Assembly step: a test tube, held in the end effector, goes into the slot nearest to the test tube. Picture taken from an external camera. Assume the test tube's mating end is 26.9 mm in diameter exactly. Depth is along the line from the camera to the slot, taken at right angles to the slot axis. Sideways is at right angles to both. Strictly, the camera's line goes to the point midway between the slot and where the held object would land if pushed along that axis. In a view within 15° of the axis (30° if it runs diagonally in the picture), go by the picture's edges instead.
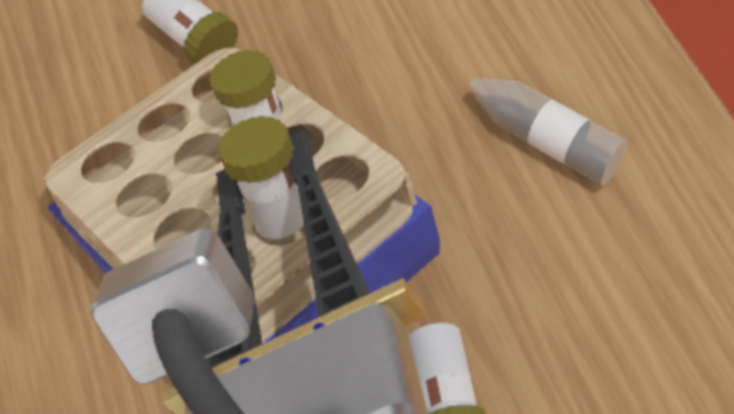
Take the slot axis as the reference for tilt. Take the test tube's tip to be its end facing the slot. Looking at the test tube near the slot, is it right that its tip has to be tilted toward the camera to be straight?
No

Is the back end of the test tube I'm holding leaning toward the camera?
No.

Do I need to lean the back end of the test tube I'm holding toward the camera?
Yes.
